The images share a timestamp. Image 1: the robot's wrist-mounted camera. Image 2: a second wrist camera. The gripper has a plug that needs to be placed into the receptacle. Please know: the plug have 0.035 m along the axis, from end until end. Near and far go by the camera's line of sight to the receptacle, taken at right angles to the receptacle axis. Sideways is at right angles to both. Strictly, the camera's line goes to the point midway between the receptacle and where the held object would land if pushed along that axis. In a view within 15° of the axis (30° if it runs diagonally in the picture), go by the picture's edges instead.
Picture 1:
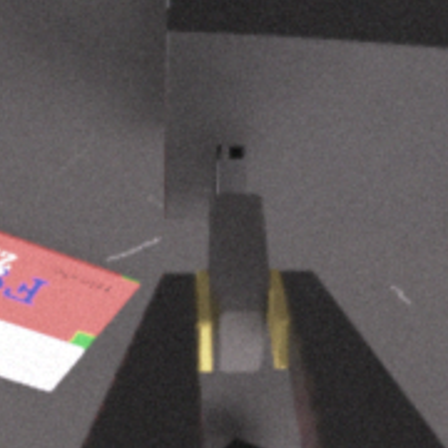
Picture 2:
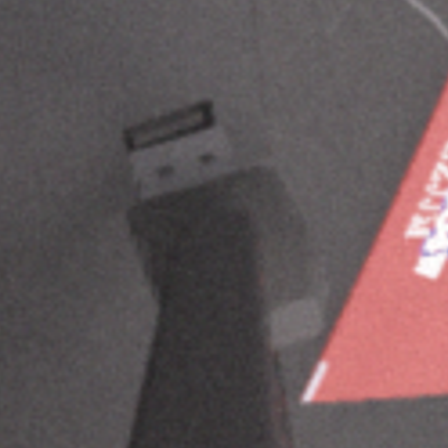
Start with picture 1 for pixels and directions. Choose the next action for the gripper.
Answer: Swing the plug's tail end 3 deg to the left and 8 deg further from the camera, pivoting on its tip. Roll it 2 deg clockwise, as seen from its tail end. Move the plug 1 mm further from the camera. Then push it straight in.
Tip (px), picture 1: (230, 187)
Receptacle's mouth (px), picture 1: (229, 170)
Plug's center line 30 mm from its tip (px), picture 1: (239, 318)
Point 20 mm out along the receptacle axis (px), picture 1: (227, 262)
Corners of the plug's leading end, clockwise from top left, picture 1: (216, 159), (244, 158), (242, 215), (216, 215)
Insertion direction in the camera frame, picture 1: [0.00, -0.81, 0.58]
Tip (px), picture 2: (176, 153)
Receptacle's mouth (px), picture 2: (169, 127)
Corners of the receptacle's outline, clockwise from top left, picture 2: (122, 129), (211, 97), (215, 126), (127, 157)
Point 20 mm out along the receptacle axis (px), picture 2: (239, 219)
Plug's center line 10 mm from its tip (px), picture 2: (199, 199)
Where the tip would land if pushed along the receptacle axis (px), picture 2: (159, 130)
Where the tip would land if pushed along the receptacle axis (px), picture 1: (230, 165)

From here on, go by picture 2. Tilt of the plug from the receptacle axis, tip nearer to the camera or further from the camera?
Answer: Further

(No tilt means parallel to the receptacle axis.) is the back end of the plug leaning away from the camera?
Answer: no
